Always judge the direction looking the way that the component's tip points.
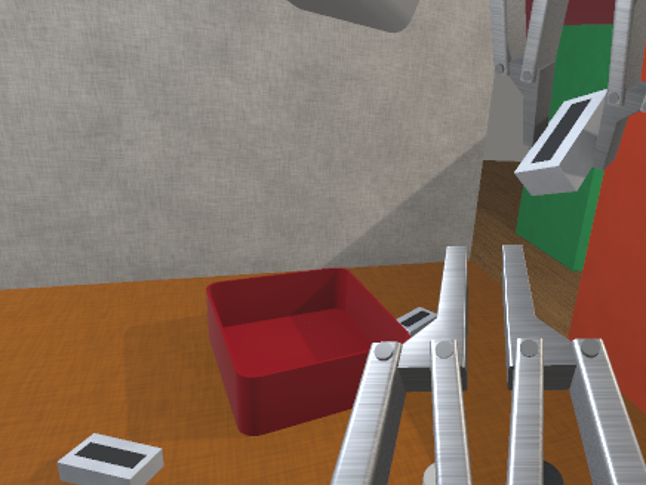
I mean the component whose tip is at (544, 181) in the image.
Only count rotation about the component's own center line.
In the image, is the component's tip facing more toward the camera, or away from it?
Toward
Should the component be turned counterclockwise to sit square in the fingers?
Yes
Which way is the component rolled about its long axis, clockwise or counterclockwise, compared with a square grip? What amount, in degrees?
Clockwise, 32°
